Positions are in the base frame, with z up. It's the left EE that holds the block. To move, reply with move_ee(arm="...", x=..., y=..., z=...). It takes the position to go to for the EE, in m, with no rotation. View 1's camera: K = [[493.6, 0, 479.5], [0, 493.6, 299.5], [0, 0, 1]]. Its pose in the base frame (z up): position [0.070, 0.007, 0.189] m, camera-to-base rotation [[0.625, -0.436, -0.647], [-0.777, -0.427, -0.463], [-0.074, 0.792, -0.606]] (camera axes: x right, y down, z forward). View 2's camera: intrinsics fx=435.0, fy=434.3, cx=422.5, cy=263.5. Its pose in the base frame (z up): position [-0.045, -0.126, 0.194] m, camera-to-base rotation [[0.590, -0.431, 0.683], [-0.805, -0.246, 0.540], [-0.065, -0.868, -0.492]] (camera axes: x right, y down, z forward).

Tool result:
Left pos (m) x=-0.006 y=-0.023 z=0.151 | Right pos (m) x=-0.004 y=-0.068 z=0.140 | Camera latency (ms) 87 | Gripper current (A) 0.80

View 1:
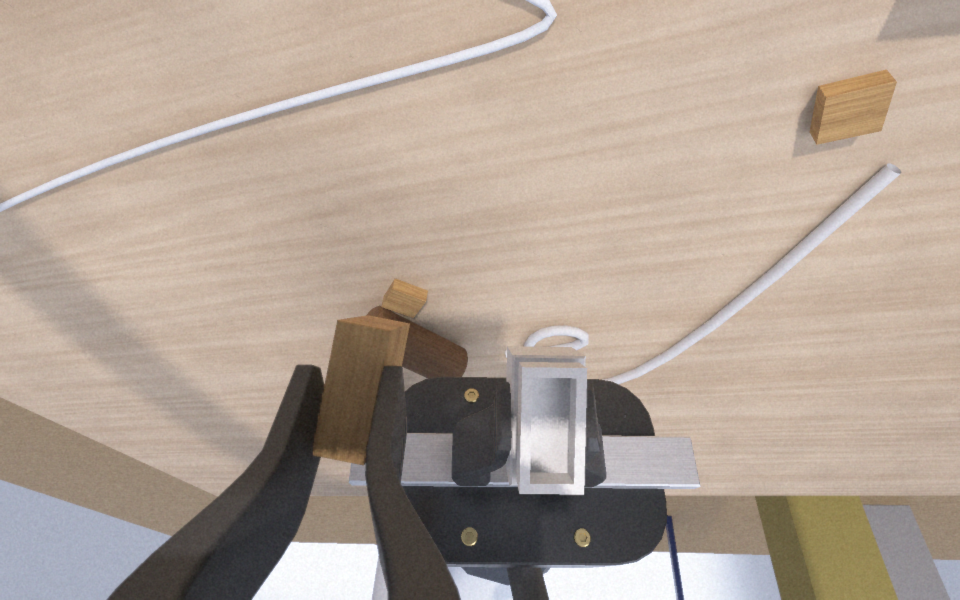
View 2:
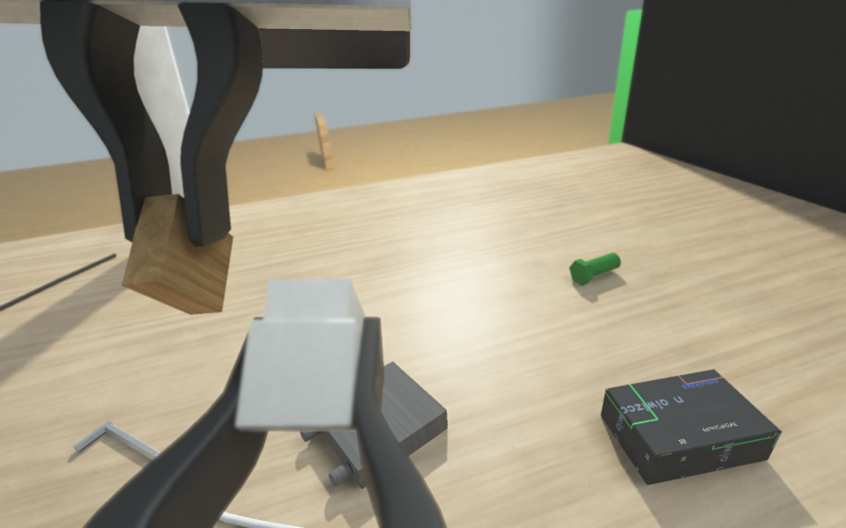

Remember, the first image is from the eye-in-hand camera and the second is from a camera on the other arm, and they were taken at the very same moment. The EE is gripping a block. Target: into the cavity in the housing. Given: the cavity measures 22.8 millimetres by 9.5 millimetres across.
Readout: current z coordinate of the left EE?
0.151
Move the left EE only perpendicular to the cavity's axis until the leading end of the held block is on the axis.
move_ee(arm="left", x=0.010, y=-0.057, z=0.158)
